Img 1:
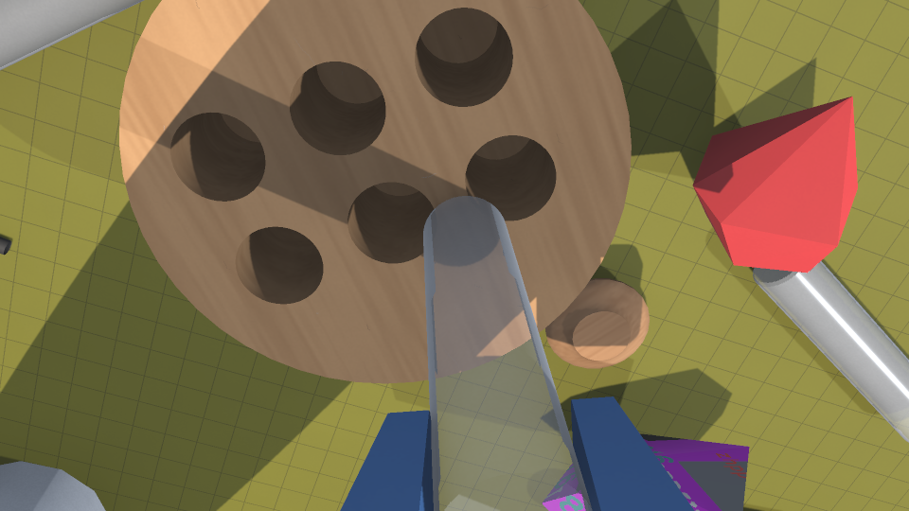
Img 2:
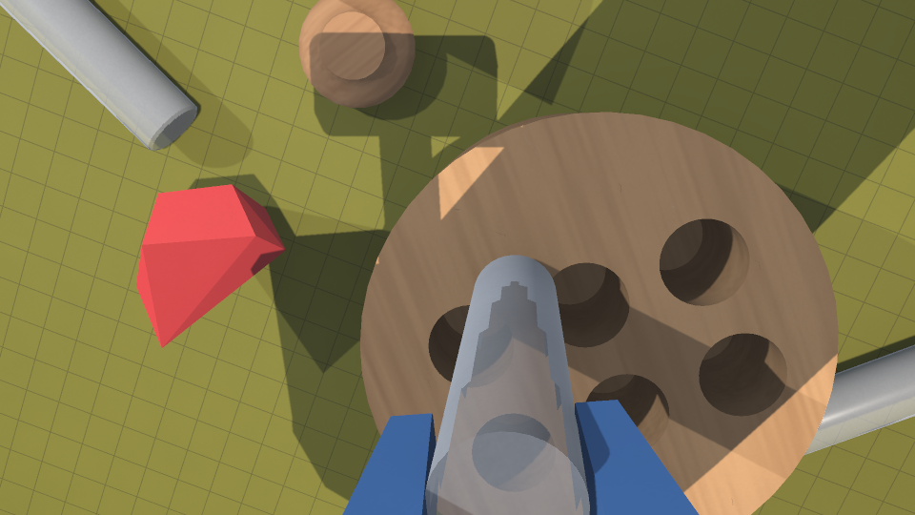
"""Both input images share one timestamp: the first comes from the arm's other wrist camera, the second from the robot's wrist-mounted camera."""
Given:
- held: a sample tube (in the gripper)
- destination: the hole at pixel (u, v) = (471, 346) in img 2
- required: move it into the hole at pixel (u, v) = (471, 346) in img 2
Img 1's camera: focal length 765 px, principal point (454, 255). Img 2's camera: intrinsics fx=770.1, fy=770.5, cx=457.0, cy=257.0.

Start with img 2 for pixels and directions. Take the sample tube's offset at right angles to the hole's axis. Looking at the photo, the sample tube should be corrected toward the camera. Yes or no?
No
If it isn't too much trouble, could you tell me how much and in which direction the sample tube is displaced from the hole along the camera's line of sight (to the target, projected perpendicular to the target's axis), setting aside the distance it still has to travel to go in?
16 mm toward the camera
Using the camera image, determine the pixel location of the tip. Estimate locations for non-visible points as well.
(514, 294)
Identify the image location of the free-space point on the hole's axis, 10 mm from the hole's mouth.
(469, 357)
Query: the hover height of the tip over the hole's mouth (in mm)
1
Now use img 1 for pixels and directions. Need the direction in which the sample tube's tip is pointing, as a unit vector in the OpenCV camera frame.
[-0.05, -0.41, 0.91]
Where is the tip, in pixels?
(464, 234)
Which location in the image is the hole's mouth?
(510, 179)
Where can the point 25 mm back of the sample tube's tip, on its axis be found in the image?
(471, 274)
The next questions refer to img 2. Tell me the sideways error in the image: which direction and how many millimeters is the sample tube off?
Right, 11 mm
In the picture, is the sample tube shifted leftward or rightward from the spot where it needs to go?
It's shifted rightward.
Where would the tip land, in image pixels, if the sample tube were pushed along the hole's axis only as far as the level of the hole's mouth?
(514, 293)
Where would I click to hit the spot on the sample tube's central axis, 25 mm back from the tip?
(513, 321)
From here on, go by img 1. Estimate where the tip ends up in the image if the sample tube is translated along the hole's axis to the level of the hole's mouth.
(464, 233)
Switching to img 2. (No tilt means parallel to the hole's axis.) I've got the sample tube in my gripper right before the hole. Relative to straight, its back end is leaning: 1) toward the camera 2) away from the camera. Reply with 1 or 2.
2
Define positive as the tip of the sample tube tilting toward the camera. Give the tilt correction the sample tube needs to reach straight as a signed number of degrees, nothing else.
-2.3
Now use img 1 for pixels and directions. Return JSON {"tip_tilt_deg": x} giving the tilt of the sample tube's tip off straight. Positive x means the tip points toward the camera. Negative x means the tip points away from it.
{"tip_tilt_deg": -2.0}
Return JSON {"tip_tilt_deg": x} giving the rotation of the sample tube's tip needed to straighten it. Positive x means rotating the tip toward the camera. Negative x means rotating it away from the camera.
{"tip_tilt_deg": 2.0}
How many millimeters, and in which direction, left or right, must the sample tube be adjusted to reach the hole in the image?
14 mm, right
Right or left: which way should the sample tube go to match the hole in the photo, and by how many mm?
Right, 14 mm
